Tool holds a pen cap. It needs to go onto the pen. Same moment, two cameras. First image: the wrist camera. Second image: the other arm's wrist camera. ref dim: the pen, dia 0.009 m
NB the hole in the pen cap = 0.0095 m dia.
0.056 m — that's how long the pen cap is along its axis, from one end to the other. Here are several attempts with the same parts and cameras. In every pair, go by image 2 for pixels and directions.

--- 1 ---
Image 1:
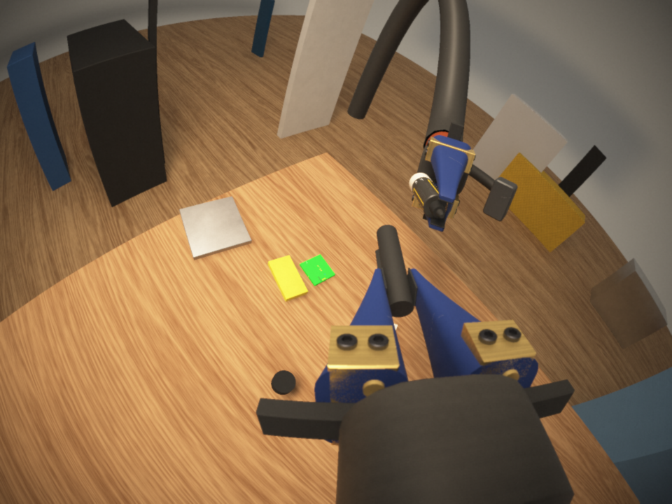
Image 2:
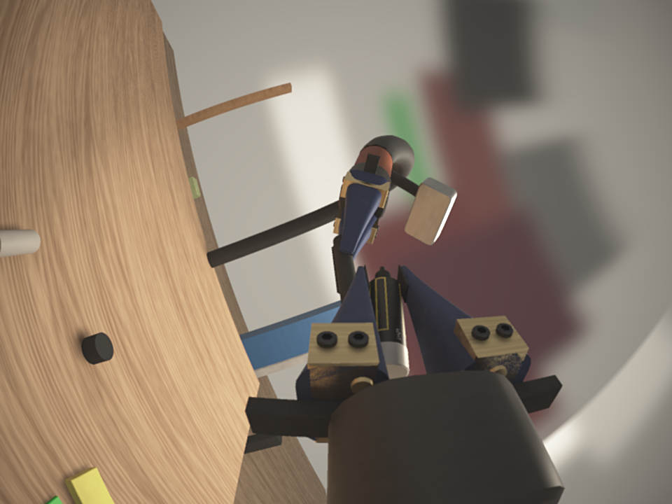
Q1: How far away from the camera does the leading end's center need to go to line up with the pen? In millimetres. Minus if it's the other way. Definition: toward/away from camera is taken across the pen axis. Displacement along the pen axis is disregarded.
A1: -30
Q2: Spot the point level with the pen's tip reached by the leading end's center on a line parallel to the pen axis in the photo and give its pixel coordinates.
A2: [350, 305]

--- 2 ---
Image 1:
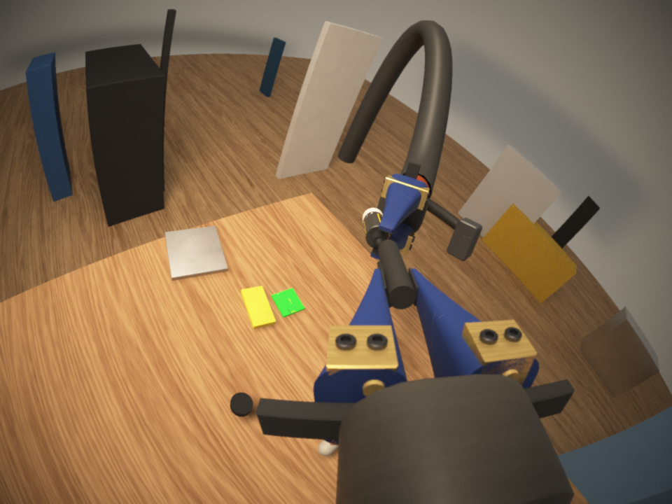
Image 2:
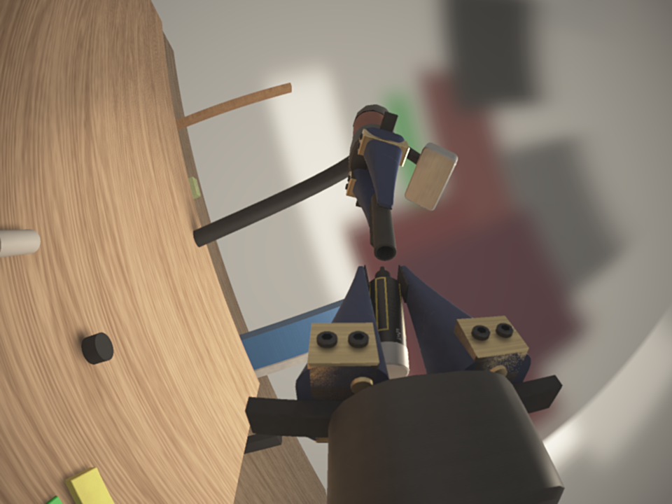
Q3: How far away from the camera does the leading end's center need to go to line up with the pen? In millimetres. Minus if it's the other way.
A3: 4
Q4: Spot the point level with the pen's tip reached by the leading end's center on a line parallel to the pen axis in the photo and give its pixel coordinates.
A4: [386, 262]

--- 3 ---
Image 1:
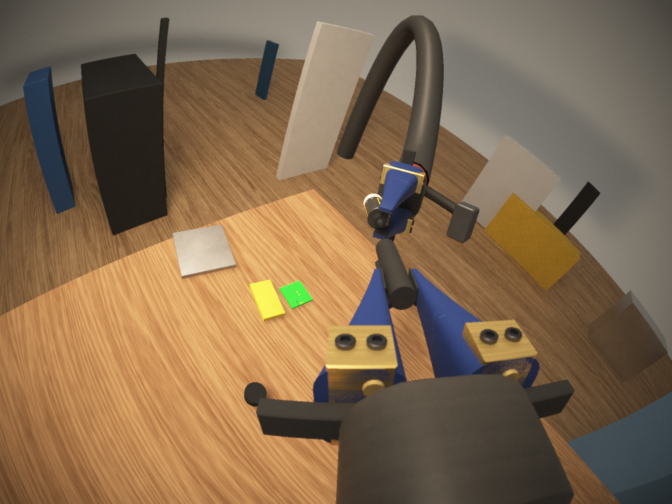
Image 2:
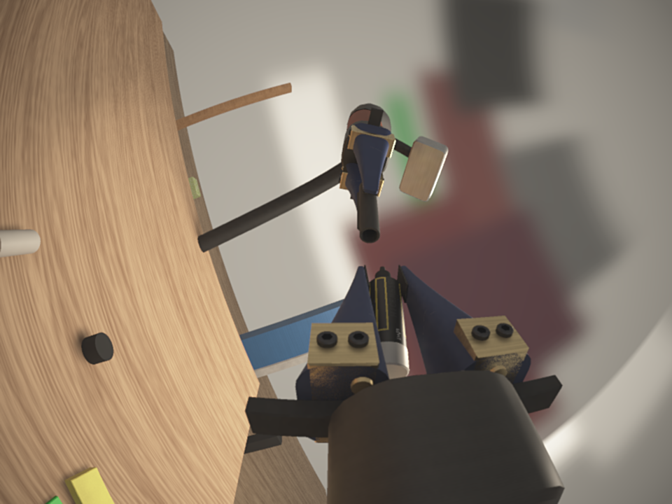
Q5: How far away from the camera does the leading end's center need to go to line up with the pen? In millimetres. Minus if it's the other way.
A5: 2
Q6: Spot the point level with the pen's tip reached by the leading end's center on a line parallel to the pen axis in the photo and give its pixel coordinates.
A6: [370, 265]

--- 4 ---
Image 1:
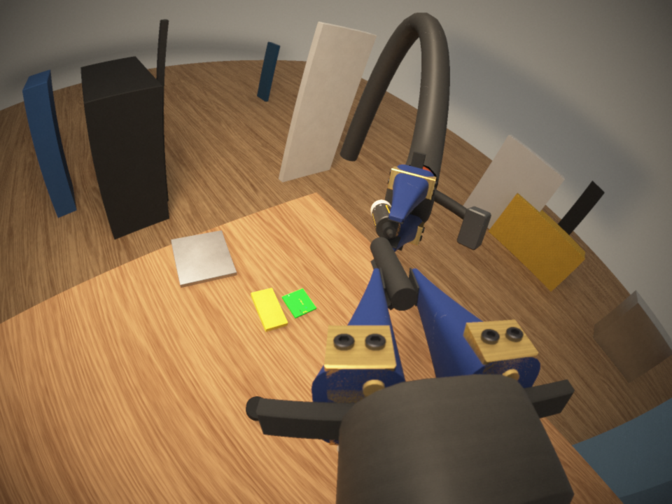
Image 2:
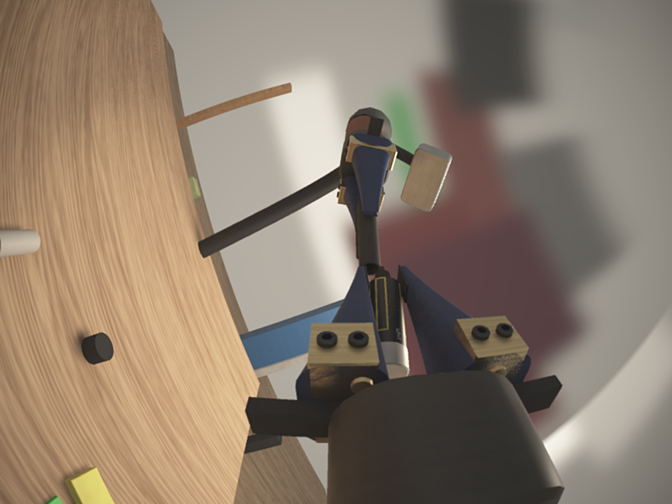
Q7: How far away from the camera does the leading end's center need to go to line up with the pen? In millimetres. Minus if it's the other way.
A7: -5
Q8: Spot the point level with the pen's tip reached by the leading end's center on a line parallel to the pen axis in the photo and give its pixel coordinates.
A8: [370, 276]
